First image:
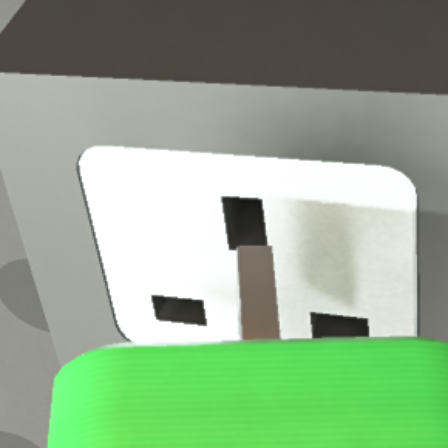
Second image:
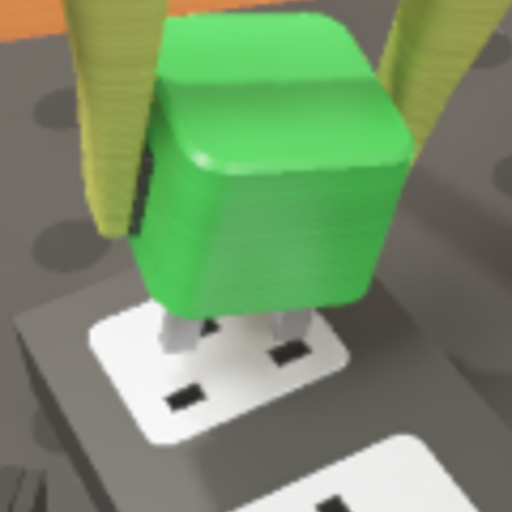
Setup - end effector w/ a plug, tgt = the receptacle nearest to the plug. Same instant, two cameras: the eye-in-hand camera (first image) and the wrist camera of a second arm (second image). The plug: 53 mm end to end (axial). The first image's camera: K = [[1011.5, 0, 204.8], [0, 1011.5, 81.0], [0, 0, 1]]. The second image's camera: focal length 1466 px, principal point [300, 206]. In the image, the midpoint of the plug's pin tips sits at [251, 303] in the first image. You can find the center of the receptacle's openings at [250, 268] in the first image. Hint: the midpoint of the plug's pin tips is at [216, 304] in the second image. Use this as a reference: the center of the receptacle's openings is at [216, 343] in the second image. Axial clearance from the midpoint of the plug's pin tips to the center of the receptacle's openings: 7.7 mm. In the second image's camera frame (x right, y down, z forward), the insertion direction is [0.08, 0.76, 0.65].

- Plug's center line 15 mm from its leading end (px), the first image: [259, 417]
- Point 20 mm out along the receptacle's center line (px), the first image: [211, 395]
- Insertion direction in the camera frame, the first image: [0.25, -0.57, 0.78]
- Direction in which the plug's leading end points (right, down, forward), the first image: [-0.02, -0.67, 0.74]
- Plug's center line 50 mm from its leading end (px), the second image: [270, 97]
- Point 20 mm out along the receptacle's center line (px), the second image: [203, 268]
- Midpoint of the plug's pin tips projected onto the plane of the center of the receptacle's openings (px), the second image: [221, 333]
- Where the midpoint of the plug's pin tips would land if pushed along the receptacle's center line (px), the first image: [265, 258]
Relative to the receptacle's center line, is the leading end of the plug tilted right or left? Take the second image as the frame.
Left
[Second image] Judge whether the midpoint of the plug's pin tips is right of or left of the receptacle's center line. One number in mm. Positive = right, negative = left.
1
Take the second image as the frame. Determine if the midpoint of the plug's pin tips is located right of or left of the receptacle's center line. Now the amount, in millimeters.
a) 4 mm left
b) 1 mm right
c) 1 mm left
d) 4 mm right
b
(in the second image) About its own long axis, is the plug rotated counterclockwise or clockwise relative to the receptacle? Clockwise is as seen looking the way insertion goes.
Clockwise
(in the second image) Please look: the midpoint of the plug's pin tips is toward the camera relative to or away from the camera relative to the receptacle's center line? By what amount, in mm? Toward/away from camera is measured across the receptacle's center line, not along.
Away, 3 mm
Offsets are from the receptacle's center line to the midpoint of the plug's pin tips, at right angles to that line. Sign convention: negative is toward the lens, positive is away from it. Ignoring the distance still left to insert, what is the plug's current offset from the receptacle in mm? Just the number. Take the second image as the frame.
3
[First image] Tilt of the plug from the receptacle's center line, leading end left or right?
Left
